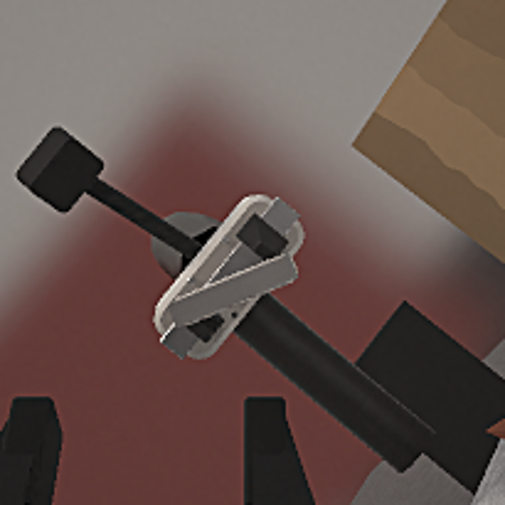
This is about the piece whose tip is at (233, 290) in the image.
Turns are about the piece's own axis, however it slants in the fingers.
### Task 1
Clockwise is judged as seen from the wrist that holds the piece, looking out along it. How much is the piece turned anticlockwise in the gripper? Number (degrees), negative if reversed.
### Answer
28
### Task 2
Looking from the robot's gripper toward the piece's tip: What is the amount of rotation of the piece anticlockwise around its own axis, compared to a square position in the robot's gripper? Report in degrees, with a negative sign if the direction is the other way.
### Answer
28
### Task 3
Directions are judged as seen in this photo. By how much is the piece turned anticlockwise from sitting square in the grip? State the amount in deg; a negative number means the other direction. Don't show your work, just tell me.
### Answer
-28
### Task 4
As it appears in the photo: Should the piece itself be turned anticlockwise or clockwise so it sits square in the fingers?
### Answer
anticlockwise
